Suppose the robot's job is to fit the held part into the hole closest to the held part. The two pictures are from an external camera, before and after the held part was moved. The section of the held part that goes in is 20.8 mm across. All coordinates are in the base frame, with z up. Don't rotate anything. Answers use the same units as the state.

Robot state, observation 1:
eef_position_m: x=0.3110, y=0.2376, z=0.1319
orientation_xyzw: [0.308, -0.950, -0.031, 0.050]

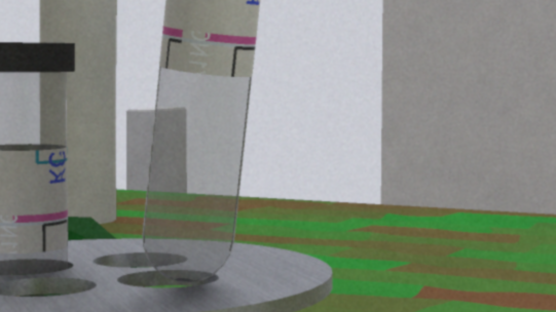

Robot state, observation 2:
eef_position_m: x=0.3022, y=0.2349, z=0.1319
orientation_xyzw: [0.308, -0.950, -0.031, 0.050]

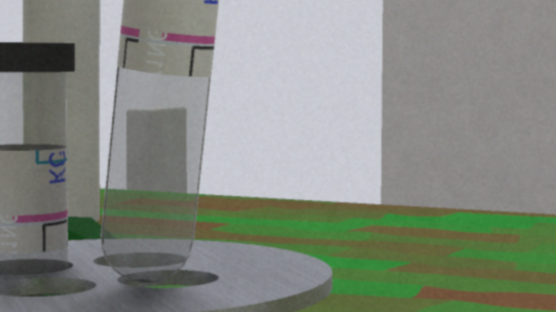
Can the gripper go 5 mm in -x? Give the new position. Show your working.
Now at x=0.3022, y=0.2349, z=0.1319
Move by x=-0.0050, y=0.0000, z=0.0000
x: 0.3022 - 0.0050 = 0.2972
y: 0.2349 + 0.0000 = 0.2349
z: 0.1319 + 0.0000 = 0.1319
Answer: x=0.2972, y=0.2349, z=0.1319
